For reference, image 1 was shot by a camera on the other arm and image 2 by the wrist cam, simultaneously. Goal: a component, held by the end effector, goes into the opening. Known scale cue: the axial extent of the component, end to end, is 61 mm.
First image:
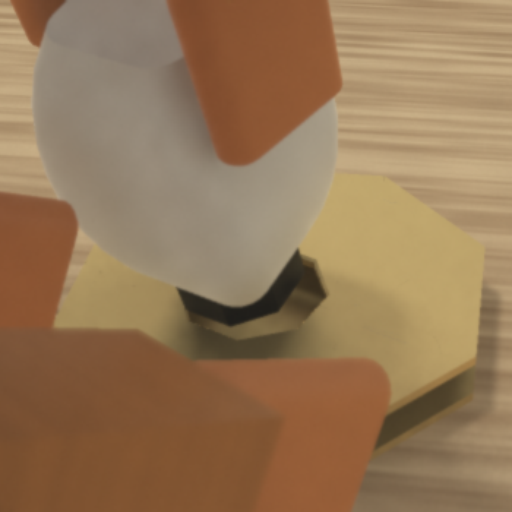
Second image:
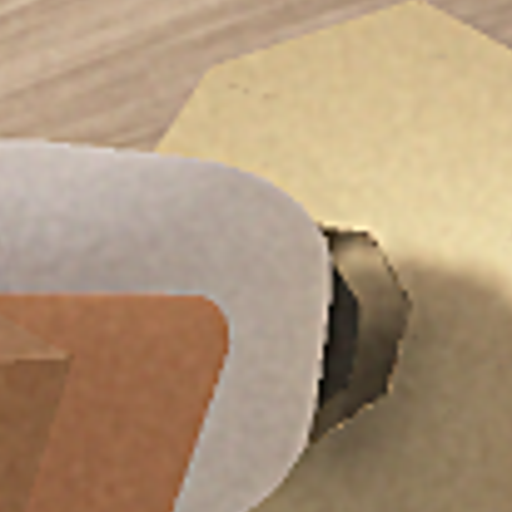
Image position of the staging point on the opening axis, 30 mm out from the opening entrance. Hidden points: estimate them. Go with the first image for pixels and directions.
[238, 152]
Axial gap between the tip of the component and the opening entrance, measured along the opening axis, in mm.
3 mm
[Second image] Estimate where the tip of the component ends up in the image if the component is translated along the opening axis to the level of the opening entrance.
[292, 333]
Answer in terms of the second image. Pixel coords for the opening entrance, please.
[306, 329]
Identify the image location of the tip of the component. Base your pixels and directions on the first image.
[241, 276]
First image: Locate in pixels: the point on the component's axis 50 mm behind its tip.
[168, 65]
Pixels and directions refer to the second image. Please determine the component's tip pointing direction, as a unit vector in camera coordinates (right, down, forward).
[0.56, -0.02, 0.83]
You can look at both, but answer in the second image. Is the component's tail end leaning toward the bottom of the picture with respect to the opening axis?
Yes
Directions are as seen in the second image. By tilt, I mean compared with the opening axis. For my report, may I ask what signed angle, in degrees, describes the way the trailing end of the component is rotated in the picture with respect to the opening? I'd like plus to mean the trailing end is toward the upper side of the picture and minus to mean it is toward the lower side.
-13°
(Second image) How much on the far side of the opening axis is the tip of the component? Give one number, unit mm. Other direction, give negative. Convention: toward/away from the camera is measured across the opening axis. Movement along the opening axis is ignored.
2
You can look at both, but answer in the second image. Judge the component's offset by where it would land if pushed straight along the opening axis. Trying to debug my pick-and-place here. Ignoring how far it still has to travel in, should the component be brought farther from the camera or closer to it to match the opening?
Closer
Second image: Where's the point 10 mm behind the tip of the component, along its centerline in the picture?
[234, 330]
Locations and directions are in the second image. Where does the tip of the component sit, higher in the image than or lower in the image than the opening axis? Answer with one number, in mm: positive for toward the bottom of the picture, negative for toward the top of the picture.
1
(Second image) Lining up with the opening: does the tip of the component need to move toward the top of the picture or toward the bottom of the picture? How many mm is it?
Up, 1 mm
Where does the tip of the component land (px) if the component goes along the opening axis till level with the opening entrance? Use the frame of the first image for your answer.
[242, 288]
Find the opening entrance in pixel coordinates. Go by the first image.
[253, 288]
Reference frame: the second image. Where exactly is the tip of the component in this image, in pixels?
[281, 328]
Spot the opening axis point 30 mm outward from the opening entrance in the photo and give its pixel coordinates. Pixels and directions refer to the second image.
[169, 270]
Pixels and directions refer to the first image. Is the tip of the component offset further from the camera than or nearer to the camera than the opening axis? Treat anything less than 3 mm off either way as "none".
none
